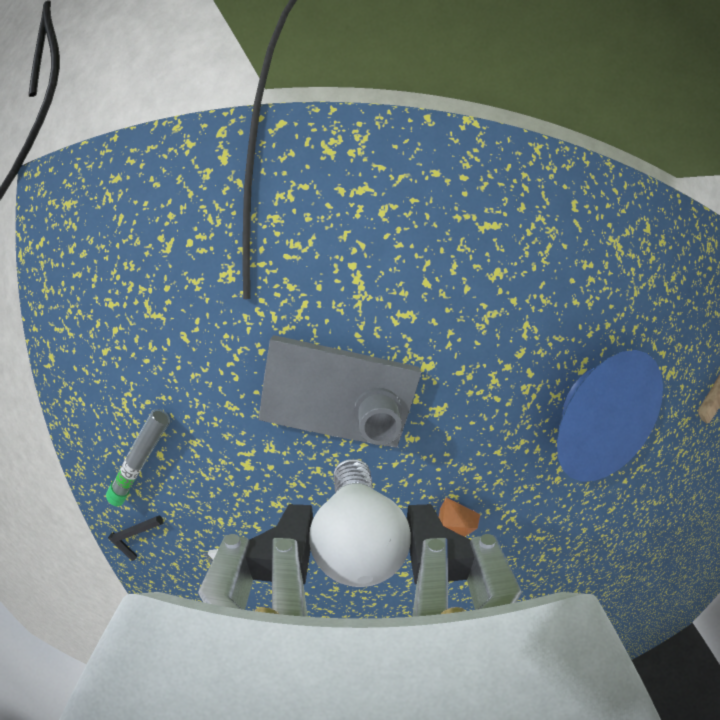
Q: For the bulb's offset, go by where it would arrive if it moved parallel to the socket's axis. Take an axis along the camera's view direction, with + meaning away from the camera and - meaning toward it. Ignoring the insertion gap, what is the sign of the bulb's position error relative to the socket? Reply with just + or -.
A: +
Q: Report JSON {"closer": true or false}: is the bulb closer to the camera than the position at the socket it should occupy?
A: {"closer": false}
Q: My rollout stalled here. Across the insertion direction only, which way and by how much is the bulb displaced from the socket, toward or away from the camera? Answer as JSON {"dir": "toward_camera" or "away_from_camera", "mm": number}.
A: {"dir": "away_from_camera", "mm": 1.7}
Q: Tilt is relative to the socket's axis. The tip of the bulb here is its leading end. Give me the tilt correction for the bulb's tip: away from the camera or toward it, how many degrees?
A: Away from the camera, 5°
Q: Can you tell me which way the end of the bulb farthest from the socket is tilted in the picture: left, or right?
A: Right
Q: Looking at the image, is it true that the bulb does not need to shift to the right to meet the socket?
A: No
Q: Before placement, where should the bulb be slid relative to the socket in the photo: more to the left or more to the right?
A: It should be slid more to the right.
